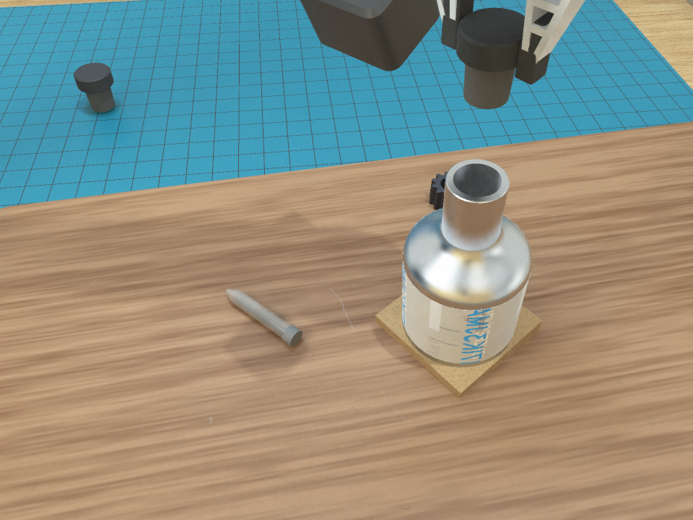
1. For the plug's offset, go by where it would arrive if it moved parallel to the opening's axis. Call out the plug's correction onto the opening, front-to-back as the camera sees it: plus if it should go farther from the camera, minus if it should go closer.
-20.6 mm

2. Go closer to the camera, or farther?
Closer.

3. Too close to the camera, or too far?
Too far.
